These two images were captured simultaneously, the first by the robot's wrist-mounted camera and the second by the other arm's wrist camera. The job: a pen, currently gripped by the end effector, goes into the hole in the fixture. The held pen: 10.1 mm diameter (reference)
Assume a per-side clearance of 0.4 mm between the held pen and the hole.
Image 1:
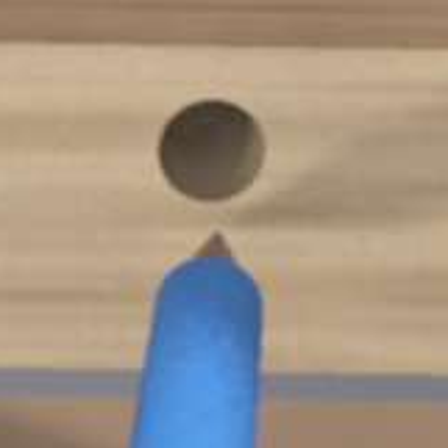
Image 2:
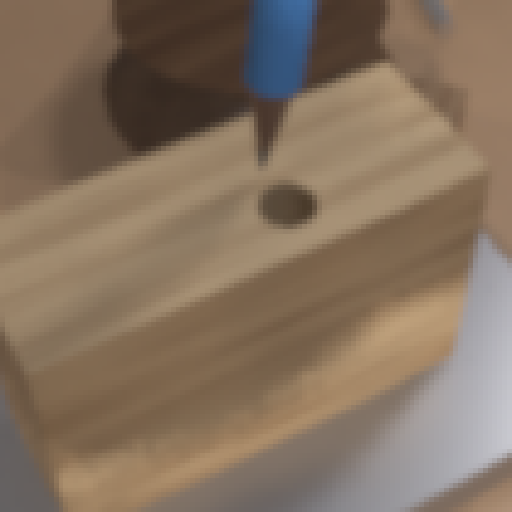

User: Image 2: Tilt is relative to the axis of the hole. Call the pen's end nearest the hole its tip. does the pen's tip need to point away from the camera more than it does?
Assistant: yes

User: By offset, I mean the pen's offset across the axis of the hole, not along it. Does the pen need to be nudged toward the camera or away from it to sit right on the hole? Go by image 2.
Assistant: Toward it

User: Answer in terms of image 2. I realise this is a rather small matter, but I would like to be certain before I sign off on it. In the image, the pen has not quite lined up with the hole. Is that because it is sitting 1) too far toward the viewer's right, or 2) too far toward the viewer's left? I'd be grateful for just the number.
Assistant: 2

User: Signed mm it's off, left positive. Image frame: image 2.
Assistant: 4.7 mm

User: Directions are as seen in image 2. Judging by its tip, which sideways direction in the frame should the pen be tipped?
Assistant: Right

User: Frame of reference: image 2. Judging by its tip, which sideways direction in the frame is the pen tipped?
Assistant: Left
